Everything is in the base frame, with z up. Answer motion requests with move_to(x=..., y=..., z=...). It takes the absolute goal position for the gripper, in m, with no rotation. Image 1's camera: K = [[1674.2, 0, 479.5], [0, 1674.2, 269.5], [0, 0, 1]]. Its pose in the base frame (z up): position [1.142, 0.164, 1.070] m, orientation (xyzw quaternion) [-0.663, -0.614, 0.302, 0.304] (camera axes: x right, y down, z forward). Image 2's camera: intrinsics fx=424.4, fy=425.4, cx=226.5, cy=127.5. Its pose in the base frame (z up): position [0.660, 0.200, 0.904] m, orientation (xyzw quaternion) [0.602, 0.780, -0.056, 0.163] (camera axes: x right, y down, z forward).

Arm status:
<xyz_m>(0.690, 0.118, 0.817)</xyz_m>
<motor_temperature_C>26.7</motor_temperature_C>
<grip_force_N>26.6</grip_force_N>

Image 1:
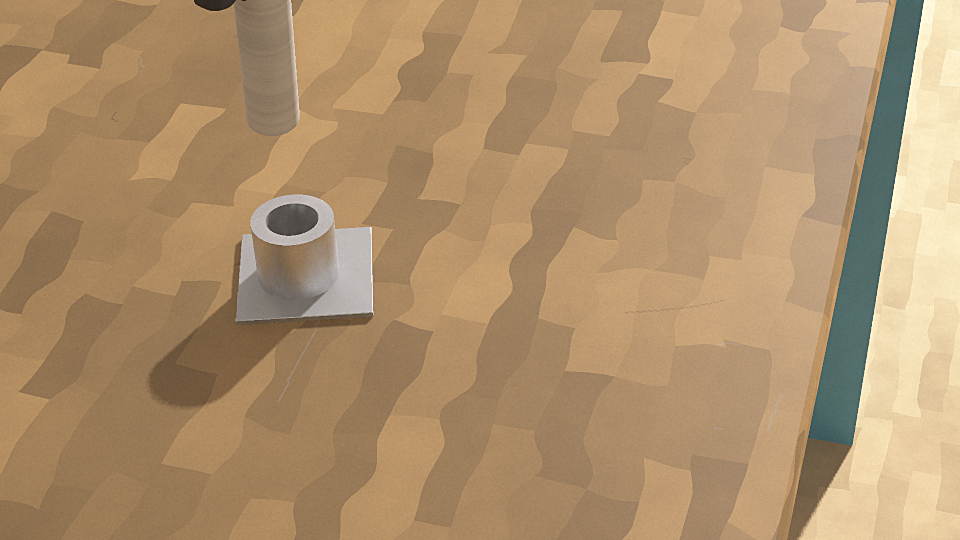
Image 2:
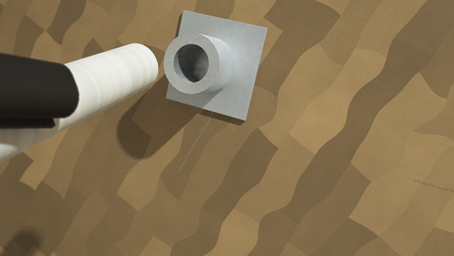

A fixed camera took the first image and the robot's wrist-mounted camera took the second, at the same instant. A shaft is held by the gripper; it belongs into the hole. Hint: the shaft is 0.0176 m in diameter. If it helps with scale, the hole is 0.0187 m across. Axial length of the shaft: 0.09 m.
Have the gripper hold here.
move_to(x=0.690, y=0.118, z=0.817)

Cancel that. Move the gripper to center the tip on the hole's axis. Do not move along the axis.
move_to(x=0.687, y=0.120, z=0.817)
